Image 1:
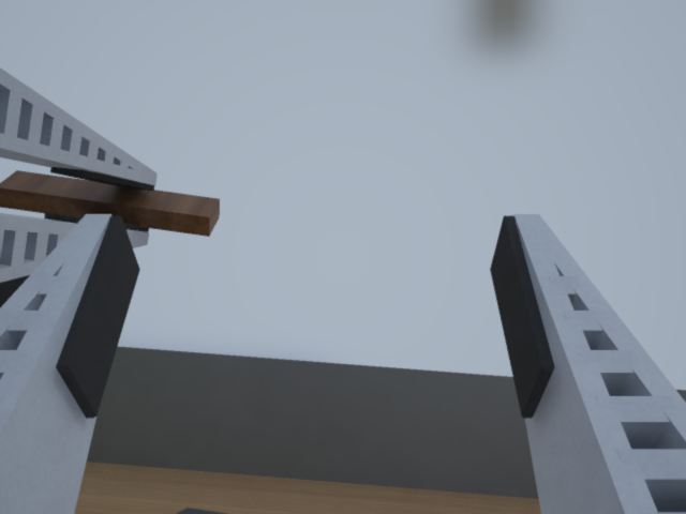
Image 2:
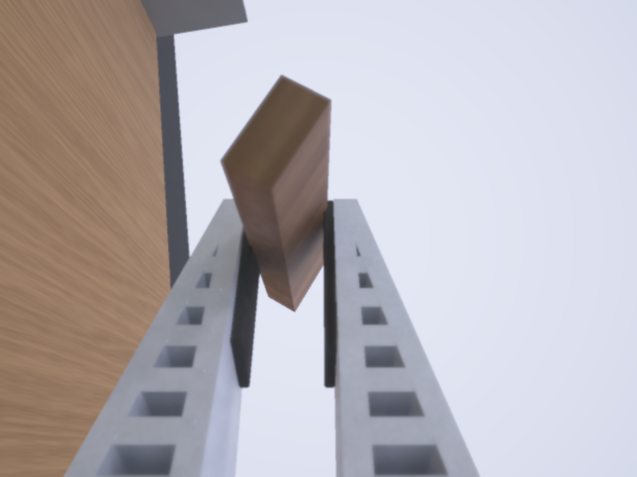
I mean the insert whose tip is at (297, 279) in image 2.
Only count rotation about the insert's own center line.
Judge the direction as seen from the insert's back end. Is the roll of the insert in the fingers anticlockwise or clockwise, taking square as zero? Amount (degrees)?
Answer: 30° clockwise
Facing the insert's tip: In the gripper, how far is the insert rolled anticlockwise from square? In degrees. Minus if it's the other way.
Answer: 30
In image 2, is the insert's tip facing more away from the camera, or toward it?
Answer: Away
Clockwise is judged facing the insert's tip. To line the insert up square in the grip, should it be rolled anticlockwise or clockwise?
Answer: Clockwise
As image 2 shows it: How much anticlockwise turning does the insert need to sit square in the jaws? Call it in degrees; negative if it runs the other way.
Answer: 30
